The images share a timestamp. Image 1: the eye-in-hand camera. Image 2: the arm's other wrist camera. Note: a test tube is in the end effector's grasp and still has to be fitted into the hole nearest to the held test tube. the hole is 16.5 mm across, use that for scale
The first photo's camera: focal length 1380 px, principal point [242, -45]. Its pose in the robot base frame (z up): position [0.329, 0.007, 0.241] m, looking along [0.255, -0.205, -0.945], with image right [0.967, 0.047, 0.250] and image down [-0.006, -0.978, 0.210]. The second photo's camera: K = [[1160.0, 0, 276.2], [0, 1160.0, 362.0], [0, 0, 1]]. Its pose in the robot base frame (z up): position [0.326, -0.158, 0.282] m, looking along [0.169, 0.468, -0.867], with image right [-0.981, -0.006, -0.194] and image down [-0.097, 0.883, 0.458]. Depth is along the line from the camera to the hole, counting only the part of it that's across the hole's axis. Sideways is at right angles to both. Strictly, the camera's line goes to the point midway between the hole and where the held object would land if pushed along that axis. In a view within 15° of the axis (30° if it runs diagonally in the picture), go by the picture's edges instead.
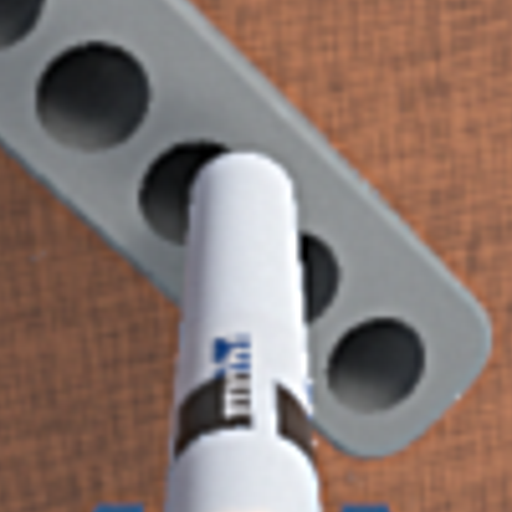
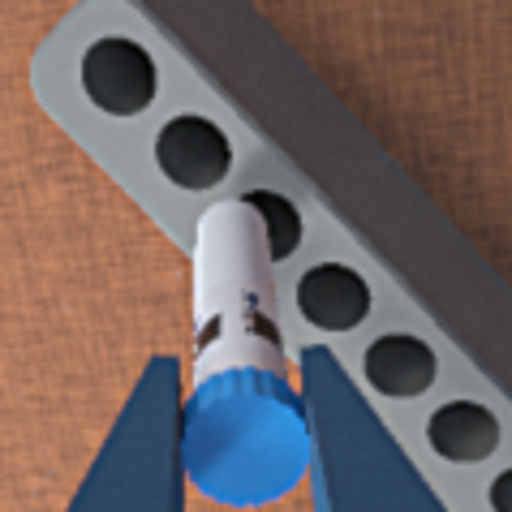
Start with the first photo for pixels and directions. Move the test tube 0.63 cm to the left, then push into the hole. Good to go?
Not yet. Tilt the test tube's back end 14° to the right, pivoting on its tip. Then make that move, and push it straight in.
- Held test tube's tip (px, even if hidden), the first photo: [241, 197]
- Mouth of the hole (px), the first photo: [194, 193]
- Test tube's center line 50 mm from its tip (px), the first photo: [241, 388]
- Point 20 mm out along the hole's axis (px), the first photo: [227, 249]
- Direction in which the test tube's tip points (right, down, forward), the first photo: [0.00, -0.25, 0.97]
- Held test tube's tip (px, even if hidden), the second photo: [231, 232]
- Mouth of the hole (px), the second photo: [264, 226]
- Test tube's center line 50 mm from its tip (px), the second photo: [238, 327]
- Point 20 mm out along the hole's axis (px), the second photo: [243, 263]
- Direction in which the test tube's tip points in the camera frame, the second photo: [-0.06, -0.43, 0.90]
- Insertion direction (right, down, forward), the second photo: [0.19, -0.46, 0.87]
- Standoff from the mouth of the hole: 0.35 cm
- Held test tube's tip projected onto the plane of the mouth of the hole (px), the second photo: [235, 226]
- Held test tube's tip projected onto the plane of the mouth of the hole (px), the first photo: [235, 188]

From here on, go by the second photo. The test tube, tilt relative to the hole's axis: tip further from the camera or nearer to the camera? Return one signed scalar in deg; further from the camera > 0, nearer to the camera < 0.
9

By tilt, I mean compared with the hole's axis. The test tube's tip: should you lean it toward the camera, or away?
toward
